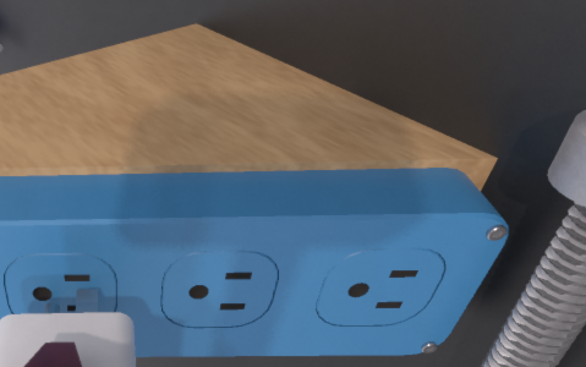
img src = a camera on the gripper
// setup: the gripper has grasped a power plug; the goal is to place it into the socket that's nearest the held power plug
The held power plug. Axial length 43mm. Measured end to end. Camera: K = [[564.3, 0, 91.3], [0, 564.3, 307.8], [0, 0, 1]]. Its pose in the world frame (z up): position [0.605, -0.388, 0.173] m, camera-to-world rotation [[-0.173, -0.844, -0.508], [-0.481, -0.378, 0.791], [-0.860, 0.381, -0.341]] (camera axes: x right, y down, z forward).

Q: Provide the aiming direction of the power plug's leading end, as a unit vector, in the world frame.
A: [0.17, 0.83, -0.52]
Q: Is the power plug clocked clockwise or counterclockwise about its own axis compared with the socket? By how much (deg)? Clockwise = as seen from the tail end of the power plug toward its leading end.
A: 1° counterclockwise
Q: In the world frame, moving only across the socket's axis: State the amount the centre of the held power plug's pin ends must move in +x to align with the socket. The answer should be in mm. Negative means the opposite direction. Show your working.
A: Move right ≈ -3.4 mm, along [-0.26, -0.47, -0.84]
Move away from the camera ≈ -2.9 mm, along [-0.94, 0.33, 0.10]
x: -3.4 × -0.26 + -2.9 × -0.94 = 3.6 mm
Final answer: 3.6
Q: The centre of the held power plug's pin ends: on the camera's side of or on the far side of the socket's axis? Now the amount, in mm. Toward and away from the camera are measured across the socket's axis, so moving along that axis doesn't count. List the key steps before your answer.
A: Leading end at (71, 306), socket at (61, 293)
Gap along the axis ≈ 2.4 mm
Pushed straight in, it lands at (72, 301)
Its miss has a component of 6.7 px away from the camera
Scale that way ≈ 2.35 px/mm
Offset = 6.7 / 2.35 = 2.9 mm
Final answer: 2.9 mm to the far side
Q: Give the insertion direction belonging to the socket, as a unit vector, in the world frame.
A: [0.23, 0.82, -0.53]
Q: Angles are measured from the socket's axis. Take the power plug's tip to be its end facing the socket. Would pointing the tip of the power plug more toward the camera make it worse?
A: No
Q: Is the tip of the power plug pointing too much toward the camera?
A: No
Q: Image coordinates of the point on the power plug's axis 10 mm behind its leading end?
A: (70, 329)
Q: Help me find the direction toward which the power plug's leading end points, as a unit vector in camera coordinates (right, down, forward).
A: [0.02, -0.66, 0.75]
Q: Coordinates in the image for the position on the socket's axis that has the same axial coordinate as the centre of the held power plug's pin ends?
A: (61, 299)
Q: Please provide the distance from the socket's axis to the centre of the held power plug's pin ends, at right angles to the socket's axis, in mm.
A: 4.5
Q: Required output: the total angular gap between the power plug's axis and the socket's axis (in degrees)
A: 4
